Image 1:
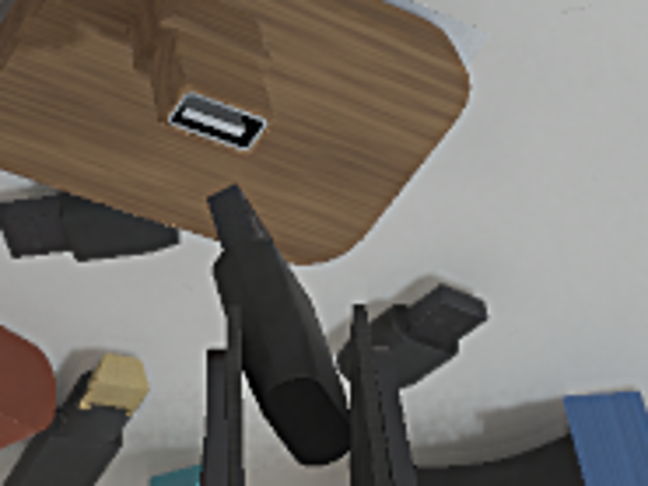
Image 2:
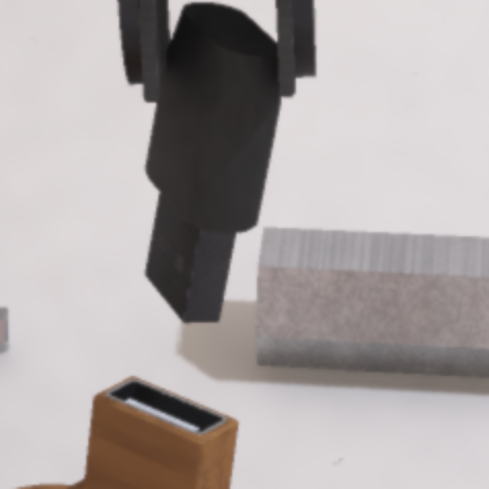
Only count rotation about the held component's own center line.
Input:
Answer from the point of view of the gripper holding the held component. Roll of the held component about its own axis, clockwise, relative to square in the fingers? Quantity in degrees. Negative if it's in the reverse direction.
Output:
-23.9

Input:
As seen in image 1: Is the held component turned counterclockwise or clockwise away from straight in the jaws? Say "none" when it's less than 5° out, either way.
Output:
Counterclockwise

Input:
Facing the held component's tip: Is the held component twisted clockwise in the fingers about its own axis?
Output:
Yes
